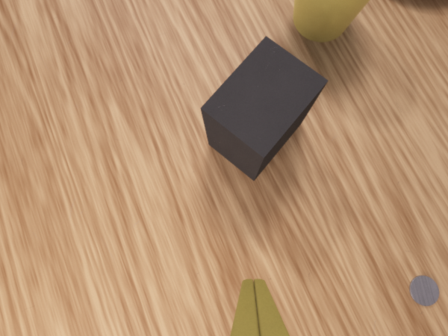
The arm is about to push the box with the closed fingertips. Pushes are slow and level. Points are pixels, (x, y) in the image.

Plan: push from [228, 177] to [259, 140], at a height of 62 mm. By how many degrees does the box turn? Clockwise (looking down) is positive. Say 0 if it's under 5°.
-11
